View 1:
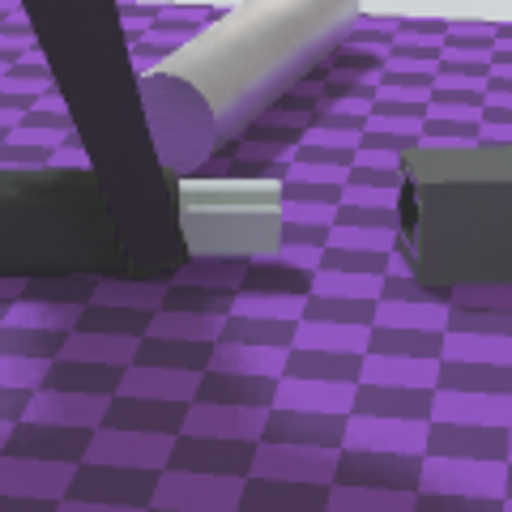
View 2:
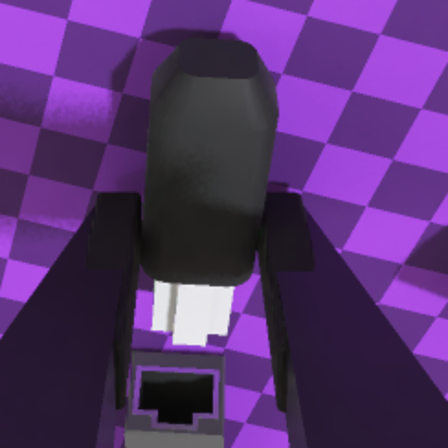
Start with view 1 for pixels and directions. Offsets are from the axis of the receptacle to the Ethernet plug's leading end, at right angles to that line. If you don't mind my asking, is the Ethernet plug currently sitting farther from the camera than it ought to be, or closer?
farther
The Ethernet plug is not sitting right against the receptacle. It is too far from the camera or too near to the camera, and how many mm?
Too far from the camera, by 2.5 mm.
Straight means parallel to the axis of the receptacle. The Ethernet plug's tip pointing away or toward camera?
toward
